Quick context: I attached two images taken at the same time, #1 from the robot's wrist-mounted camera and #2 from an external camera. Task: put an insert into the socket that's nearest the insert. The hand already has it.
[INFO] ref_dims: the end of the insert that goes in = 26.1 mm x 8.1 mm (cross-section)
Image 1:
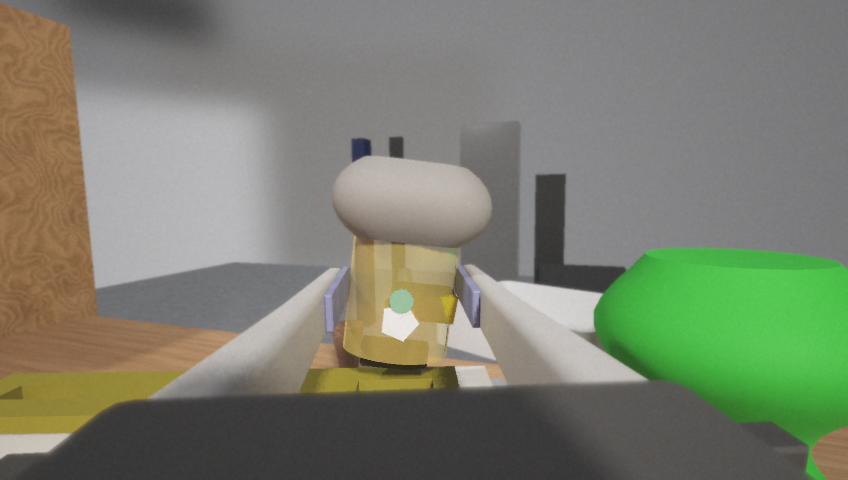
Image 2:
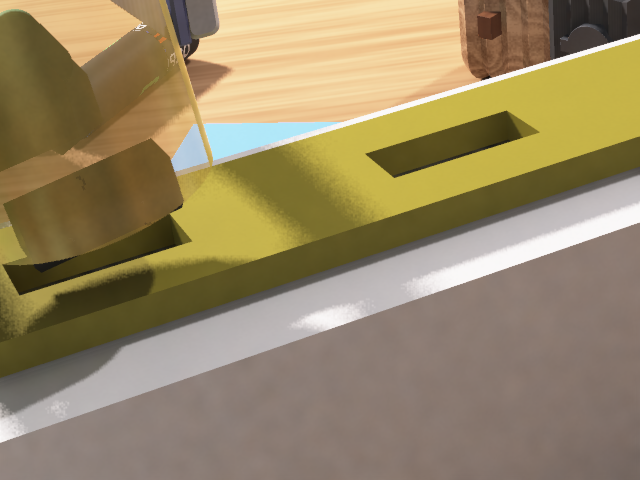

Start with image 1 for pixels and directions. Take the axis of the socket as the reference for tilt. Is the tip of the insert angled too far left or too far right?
Too far left
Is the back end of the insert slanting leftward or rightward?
It slants rightward.
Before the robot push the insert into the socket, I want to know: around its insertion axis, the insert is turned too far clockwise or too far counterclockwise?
Too far counterclockwise
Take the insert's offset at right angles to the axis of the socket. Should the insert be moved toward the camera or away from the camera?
toward the camera
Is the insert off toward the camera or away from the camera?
away from the camera
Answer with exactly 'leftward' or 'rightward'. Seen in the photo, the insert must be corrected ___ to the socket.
rightward
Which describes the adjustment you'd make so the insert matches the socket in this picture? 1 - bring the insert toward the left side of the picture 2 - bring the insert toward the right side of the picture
2
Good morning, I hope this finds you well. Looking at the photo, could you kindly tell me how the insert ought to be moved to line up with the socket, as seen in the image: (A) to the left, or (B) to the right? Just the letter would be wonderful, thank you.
B
